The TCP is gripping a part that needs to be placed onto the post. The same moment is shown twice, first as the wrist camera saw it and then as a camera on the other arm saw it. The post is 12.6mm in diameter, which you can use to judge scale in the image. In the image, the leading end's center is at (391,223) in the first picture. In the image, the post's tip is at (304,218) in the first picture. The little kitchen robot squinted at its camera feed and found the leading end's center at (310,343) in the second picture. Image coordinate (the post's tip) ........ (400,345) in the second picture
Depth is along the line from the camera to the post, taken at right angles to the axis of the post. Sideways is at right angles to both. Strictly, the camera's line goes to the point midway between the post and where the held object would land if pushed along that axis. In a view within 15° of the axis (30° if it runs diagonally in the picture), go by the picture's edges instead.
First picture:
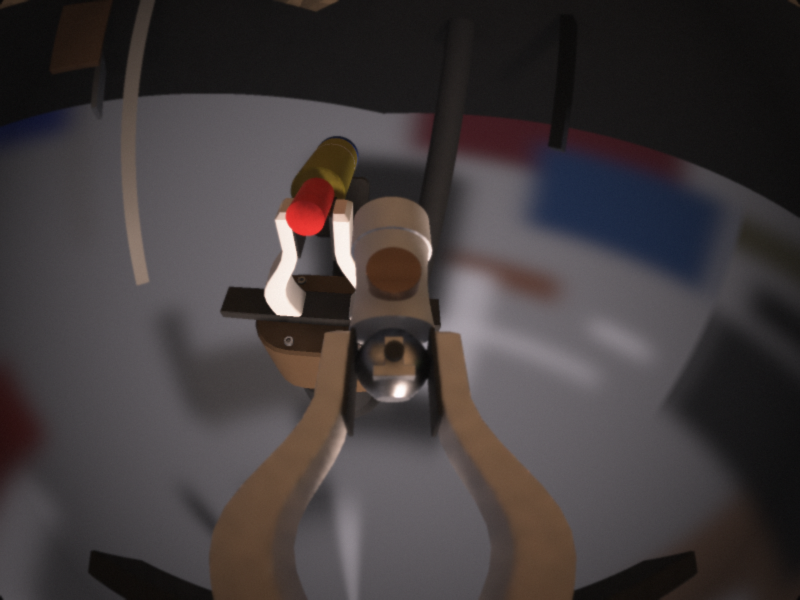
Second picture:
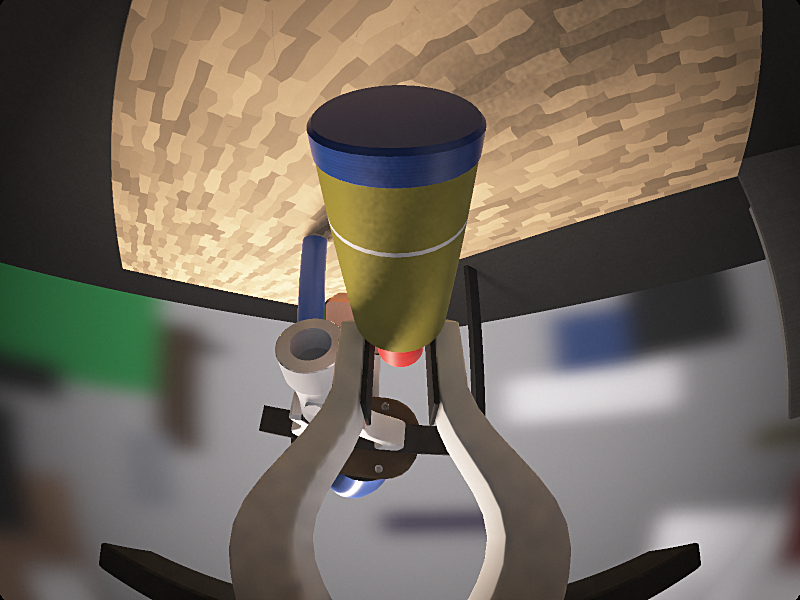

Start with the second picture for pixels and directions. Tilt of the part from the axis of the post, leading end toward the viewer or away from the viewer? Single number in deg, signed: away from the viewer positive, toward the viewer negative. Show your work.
Leading end at (310,343)
20 mm back along its center line: (320,382)
If it were straight, that would be at (325,367)
The difference has a component of 13.8 px toward the viewer
At about 2.65 px/mm, that's 13.8 / 2.65 = 5.2 mm
Its tail end leans asin(5.2 / 20) = 15° that way, so its leading end points away from the viewer
So: 15

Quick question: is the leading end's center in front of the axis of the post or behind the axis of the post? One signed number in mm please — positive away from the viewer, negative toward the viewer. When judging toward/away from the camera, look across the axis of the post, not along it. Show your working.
Leading end at (310,343), post at (400,345)
Gap along the axis ≈ 3.3 mm
Pushed straight on, it lands at (307,338)
Its miss has a component of 36.7 px away from the viewer
Scale that way ≈ 3.22 px/mm
Offset = 36.7 / 3.22 = 11.4 mm
So: 11.4

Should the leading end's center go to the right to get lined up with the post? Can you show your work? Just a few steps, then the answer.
Leading end at (310,343), post at (400,345)
Gap along the axis ≈ 3.3 mm
Pushed straight on, it lands at (307,338)
Its miss has a component of 86.8 px to the left
Scale that way ≈ 3.58 px/mm
Offset = 86.8 / 3.58 = 24.2 mm
So: Yes

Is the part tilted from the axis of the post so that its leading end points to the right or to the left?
Right
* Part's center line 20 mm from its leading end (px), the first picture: (391,281)
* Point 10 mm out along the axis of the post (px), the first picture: (296,236)
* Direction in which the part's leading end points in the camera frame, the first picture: [-0.02, -0.88, 0.48]
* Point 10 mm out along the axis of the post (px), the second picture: (400,359)
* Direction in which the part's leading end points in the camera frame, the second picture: [0.03, -0.77, -0.64]
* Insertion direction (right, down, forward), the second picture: [-0.01, -0.54, -0.84]
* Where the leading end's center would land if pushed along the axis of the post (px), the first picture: (391,218)

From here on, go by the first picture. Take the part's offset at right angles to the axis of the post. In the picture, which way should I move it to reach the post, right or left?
left

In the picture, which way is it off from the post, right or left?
right

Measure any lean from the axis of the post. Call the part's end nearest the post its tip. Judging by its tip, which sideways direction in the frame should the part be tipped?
Right
